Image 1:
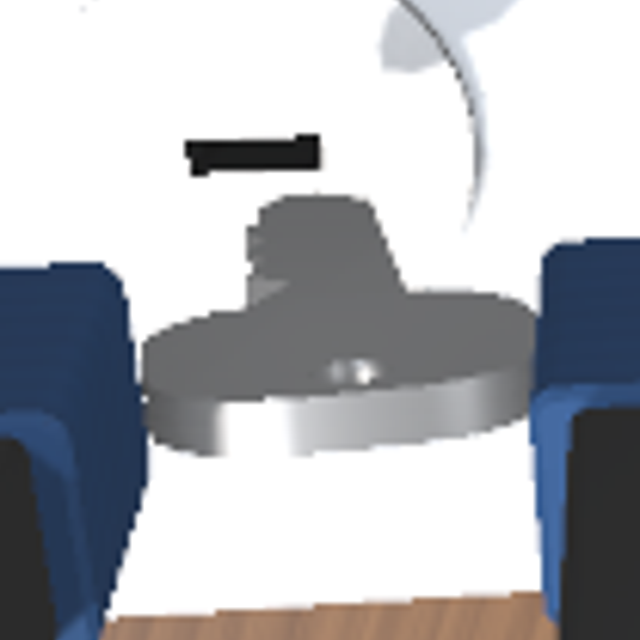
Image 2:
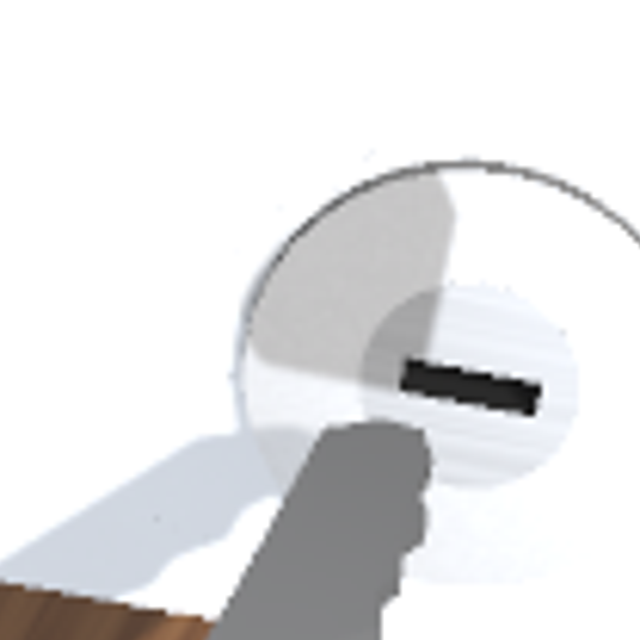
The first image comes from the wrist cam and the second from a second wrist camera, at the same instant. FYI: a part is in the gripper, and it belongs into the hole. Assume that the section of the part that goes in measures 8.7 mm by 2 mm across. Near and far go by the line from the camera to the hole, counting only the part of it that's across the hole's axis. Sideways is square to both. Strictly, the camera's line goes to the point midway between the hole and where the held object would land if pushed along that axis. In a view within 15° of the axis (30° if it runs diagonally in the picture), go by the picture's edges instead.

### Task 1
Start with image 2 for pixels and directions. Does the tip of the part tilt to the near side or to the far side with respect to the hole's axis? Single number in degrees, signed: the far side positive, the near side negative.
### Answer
-4
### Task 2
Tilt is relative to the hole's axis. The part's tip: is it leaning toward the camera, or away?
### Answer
toward
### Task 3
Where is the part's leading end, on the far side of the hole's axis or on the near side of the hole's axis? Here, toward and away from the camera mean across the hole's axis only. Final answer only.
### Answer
Near side
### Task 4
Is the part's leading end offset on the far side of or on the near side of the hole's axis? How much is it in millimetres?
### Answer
1.2 mm to the near side
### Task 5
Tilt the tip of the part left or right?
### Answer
Left
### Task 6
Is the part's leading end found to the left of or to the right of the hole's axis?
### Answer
Left
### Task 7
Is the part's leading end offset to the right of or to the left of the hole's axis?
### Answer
Left
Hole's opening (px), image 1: [254, 155]
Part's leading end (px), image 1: [299, 209]
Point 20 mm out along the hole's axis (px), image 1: [212, 244]
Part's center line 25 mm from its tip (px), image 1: [325, 297]
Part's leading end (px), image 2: [400, 437]
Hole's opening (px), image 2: [470, 387]
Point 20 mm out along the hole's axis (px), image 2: [460, 529]
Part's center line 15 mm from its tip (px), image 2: [338, 559]
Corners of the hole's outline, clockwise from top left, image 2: [404, 357], [542, 383], [535, 417], [398, 391]
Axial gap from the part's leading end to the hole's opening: 10.9 mm
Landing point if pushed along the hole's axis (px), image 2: [408, 364]
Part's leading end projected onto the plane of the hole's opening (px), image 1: [318, 163]
